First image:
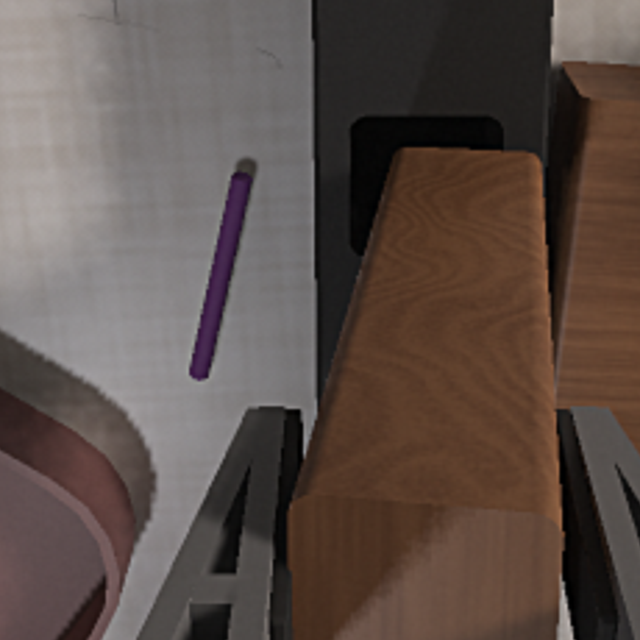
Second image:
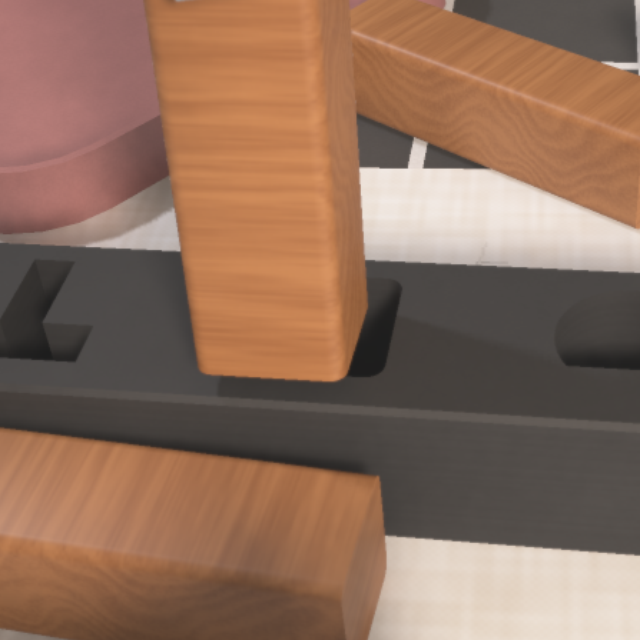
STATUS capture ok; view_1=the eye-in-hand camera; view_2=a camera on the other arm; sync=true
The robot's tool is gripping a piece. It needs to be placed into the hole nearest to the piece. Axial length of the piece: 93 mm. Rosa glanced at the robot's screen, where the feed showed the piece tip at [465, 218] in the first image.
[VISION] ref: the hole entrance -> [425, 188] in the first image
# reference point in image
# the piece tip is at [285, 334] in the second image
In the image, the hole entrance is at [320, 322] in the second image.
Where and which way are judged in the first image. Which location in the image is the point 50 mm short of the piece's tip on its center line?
[448, 372]
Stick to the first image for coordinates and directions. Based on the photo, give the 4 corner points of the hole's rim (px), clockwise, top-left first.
[348, 115], [504, 115], [499, 258], [349, 258]
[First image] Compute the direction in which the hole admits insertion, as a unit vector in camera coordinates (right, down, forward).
[0.00, -0.27, 0.96]
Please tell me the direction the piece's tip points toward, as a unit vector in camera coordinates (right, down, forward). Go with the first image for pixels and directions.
[0.13, -0.27, 0.95]
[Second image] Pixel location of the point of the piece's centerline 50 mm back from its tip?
[257, 59]
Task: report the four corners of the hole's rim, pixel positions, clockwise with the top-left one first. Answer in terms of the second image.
[263, 272], [404, 279], [382, 378], [229, 369]
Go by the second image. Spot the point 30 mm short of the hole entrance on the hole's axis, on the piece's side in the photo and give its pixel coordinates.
[302, 182]
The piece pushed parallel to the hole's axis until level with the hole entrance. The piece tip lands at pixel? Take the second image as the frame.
[287, 346]
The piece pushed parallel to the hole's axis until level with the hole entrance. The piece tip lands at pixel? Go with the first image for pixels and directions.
[463, 212]
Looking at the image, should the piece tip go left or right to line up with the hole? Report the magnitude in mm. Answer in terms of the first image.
Left, 5.8 mm
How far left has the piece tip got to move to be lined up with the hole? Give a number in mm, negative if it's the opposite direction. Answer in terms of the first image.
5.8
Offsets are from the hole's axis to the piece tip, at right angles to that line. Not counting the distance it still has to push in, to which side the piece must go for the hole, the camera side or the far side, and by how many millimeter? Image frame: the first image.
To the camera side, 5.6 mm.
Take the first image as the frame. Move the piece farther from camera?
No
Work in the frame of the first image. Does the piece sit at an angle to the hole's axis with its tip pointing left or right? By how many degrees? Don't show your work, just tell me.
Right, 7.4°
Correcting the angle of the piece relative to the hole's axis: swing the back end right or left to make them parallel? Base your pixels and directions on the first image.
Right
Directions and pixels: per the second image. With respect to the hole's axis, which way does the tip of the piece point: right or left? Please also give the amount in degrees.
Left, 1.9°
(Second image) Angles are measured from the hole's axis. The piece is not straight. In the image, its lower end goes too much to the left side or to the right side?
left
